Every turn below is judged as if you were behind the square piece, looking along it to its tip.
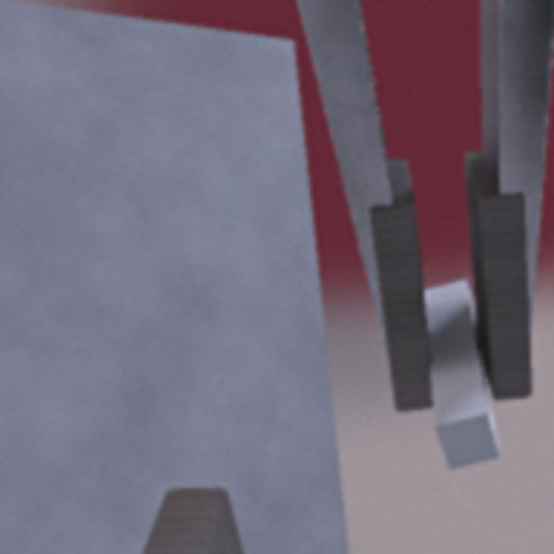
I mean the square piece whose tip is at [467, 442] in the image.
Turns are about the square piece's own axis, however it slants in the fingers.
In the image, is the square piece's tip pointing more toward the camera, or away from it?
Toward
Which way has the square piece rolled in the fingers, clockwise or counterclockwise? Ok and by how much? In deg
10° clockwise
